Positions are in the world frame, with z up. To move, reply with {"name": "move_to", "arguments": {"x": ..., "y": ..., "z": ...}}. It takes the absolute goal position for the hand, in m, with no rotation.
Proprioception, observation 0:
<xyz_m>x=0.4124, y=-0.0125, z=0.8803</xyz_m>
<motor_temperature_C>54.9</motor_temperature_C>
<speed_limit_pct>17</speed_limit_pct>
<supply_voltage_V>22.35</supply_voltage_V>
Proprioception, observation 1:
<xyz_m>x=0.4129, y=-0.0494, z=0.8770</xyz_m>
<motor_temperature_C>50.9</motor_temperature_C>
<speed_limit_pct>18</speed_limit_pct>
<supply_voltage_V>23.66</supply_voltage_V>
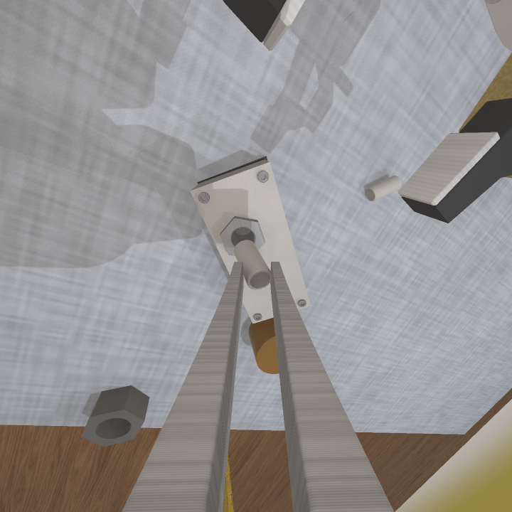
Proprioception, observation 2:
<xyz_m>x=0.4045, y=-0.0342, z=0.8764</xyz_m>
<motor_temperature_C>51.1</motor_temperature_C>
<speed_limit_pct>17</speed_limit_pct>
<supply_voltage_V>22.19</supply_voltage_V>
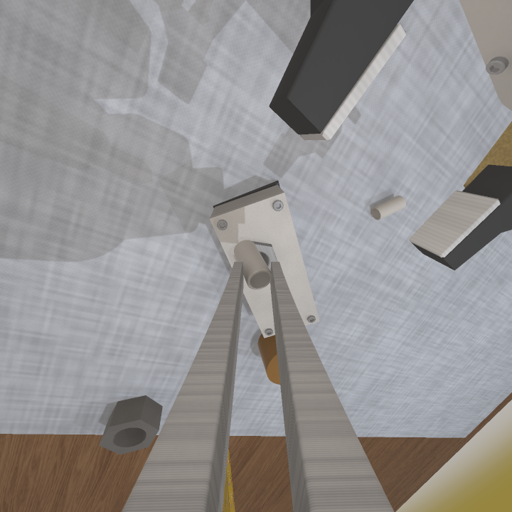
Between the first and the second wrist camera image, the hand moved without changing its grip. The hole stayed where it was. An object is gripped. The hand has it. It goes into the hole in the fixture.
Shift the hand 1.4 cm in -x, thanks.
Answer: {"name": "move_to", "arguments": {"x": 0.3905, "y": -0.0342, "z": 0.8764}}
